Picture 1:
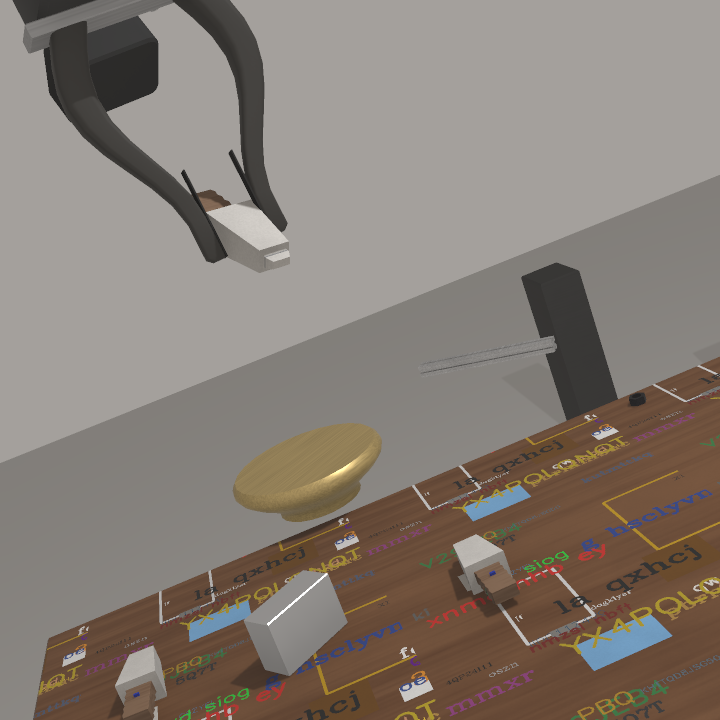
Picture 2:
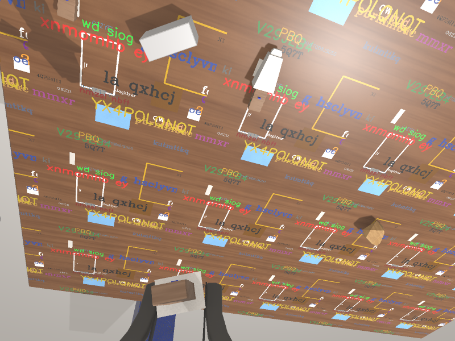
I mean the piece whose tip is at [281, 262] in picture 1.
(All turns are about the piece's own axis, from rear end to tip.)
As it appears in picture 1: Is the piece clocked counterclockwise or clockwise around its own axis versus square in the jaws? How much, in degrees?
Clockwise, 10.8 deg
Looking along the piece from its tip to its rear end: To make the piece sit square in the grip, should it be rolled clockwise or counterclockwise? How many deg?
Counterclockwise, 10.8 deg
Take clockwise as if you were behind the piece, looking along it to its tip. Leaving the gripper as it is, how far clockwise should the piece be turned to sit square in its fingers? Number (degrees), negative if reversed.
10.8
